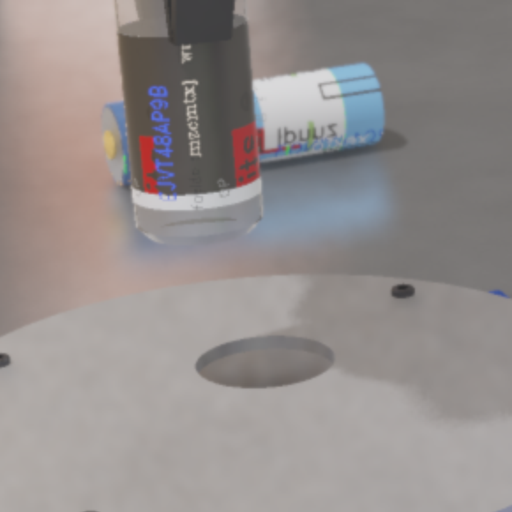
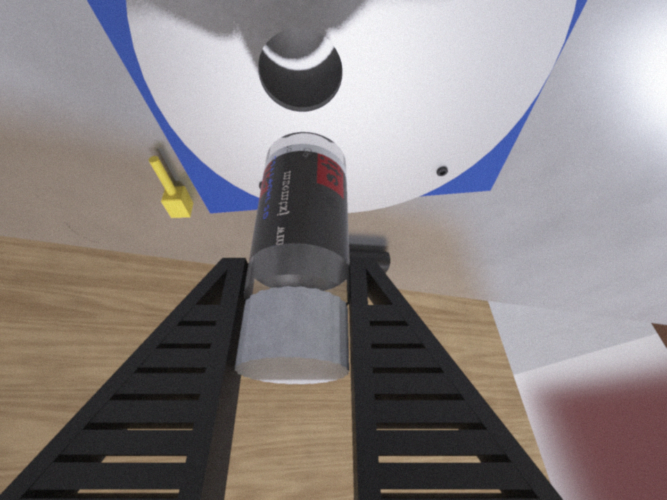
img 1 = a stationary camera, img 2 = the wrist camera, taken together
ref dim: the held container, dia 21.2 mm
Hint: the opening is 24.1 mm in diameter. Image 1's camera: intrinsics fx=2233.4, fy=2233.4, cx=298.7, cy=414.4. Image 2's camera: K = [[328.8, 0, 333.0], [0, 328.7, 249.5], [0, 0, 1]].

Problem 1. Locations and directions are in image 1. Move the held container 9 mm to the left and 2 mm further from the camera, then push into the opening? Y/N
No. That move goes the wrong way. Tilt the held container's tail end 4° nearer to the camera, pivoting on its leading end. Shift the held container 9 mm to the right and 2 mm further from the camera. Then slide it straight in.
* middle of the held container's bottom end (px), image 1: (200, 231)
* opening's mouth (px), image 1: (265, 361)
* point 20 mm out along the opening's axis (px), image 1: (257, 250)
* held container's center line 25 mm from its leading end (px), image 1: (187, 82)
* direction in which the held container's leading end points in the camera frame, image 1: [0.07, 0.94, 0.33]
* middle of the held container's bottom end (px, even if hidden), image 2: (306, 160)
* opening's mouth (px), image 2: (301, 74)
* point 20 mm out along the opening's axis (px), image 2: (301, 117)
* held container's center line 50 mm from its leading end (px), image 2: (294, 344)
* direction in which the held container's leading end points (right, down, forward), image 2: [0.00, -0.84, 0.55]
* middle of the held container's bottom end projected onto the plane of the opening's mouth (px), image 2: (305, 104)
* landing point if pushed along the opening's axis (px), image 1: (212, 370)
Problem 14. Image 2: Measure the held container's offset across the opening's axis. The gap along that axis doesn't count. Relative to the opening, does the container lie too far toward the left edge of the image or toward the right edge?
It lies too far toward the right edge.
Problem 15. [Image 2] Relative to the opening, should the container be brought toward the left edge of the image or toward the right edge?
It should be brought toward the left edge.
